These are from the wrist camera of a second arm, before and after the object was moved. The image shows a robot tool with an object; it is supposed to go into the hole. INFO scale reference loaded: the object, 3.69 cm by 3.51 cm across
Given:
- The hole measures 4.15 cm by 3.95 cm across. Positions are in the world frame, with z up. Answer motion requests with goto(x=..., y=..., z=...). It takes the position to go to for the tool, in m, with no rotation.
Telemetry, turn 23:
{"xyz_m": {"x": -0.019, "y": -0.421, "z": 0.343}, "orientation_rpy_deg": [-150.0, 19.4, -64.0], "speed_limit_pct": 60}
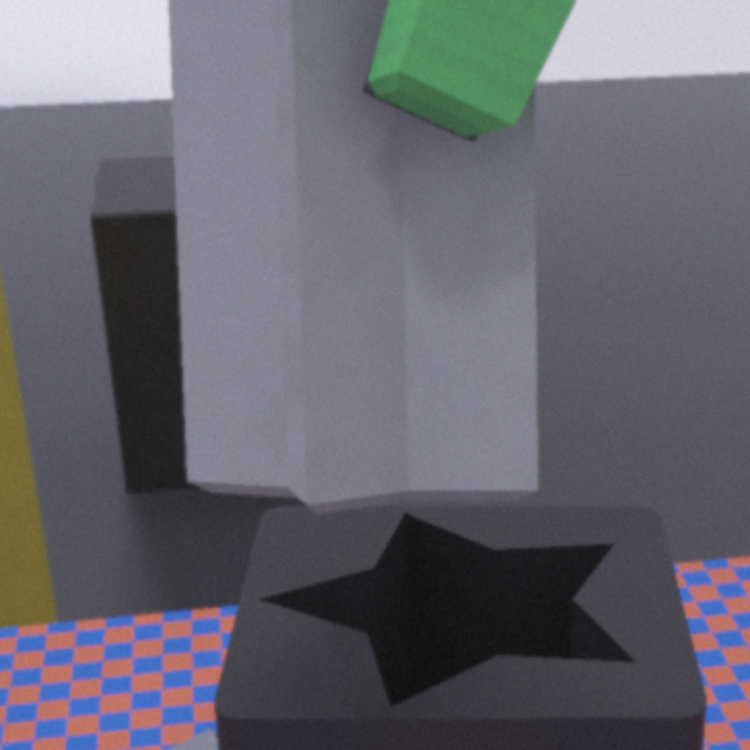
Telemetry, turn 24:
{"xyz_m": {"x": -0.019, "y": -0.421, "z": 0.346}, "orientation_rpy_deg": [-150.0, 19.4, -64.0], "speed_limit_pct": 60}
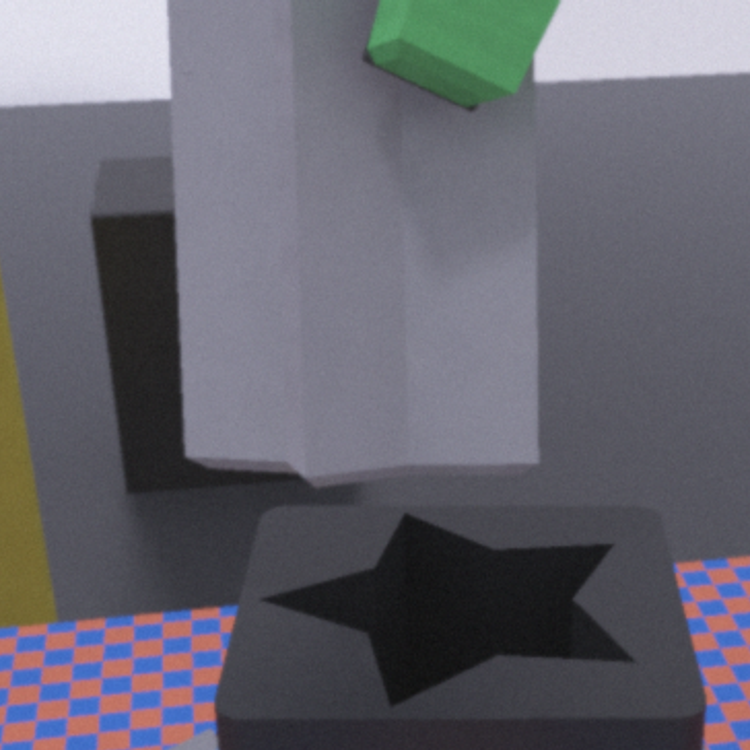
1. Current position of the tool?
{"x": -0.019, "y": -0.421, "z": 0.346}

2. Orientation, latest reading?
[-150.0, 19.4, -64.0]

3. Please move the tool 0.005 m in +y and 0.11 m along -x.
goto(x=-0.129, y=-0.416, z=0.346)
